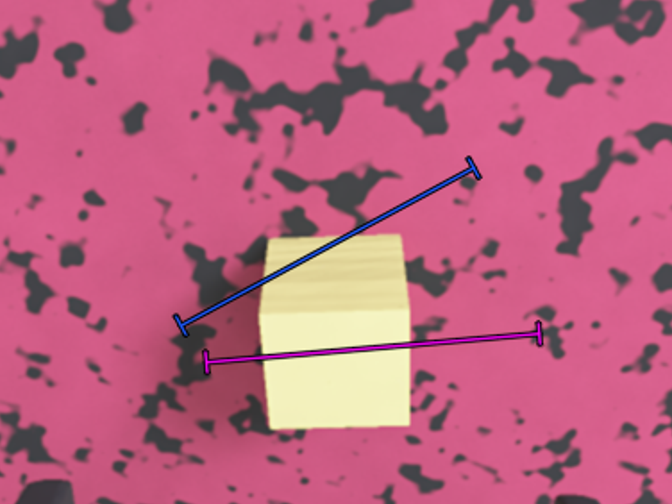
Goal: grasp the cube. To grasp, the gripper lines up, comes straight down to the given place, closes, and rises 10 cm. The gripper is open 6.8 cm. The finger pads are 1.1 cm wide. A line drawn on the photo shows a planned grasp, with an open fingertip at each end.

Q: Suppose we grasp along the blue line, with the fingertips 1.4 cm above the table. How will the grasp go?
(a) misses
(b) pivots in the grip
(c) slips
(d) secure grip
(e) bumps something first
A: c
